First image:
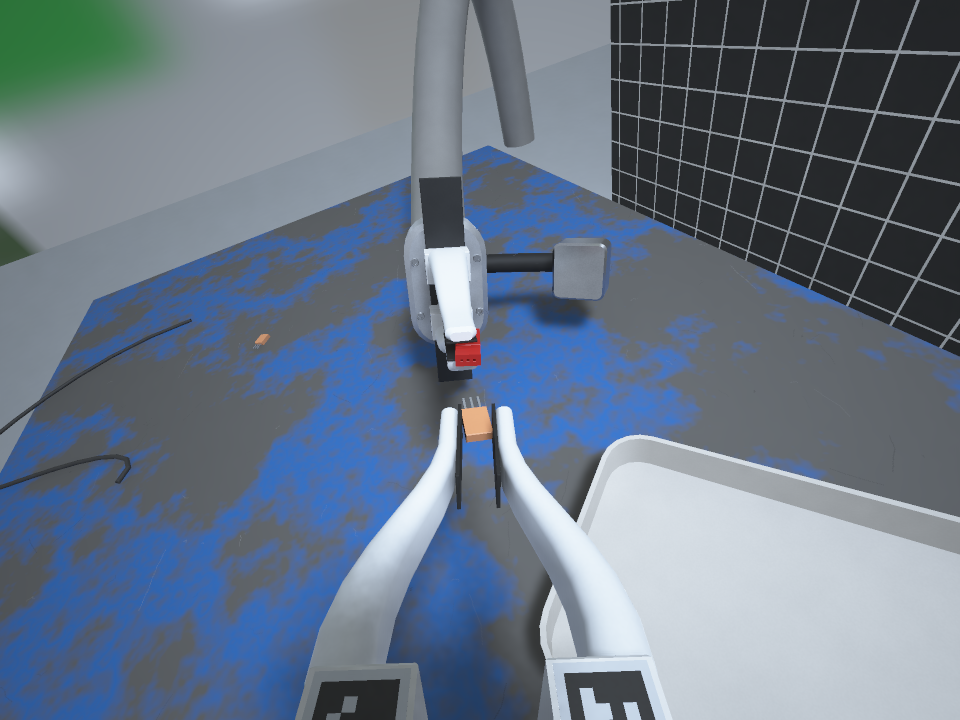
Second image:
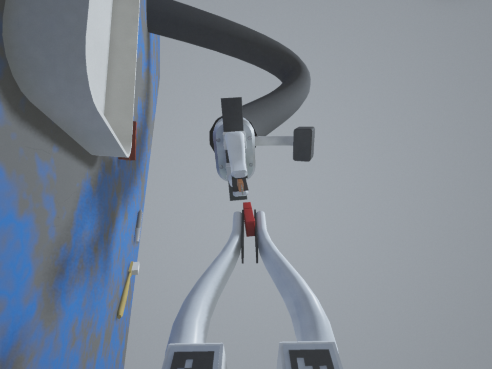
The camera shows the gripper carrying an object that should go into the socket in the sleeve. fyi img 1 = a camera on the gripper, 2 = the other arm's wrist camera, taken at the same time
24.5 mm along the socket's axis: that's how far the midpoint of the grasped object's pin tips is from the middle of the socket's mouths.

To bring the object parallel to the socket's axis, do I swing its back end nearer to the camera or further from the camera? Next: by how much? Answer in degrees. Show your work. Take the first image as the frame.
Tip at (470, 397)
10 mm back along its center line: (474, 417)
If it were straight, that would be at (470, 415)
The difference has a component of 2.1 px further from the camera
At about 2.39 px/mm, that's 2.1 / 2.39 = 0.9 mm
Its back end leans asin(0.9 / 10) = 5° that way, so its tip points nearer to the camera
=> 5° nearer
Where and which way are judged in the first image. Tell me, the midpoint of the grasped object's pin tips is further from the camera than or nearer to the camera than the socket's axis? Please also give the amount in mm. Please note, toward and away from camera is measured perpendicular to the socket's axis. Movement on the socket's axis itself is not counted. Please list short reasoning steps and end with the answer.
The first image: tip at (470, 397), socket at (468, 360)
The second image: tip at (242, 192), socket at (246, 208)
Let g be the gap along the axis, d the offset away from the first image's camera, and s the offset to the right in the first image
s ≈ 0.9 mm
In the first image it looks 13.2 mm out along the axis: 0.5 g + 0.86 d = 13.2
In the second image it looks -0.9 mm across the axis (right is positive): -1.0 d + 0.08 s = -0.9
Solving: g = 24.7 mm, d = 1.0 mm
=> 1.0 mm further
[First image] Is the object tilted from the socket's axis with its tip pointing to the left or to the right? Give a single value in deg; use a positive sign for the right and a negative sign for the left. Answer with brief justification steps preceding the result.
Tip at (470, 397)
10 mm back along its center line: (474, 417)
If it were straight, that would be at (470, 415)
The difference has a component of 4.6 px to the right
At about 3.01 px/mm, that's 4.6 / 3.01 = 1.5 mm
Its back end leans asin(1.5 / 10) = 9° that way, so its tip points to the left
=> -9
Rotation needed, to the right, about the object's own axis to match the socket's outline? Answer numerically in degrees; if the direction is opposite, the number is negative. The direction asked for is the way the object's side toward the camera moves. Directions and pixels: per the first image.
-1
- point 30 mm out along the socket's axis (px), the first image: (467, 404)
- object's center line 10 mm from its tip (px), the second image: (240, 185)
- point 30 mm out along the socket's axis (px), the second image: (243, 190)
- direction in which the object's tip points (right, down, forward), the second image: [0.19, 0.53, -0.83]
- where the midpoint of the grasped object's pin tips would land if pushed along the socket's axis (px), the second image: (245, 207)
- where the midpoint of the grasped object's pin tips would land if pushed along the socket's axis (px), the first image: (470, 362)
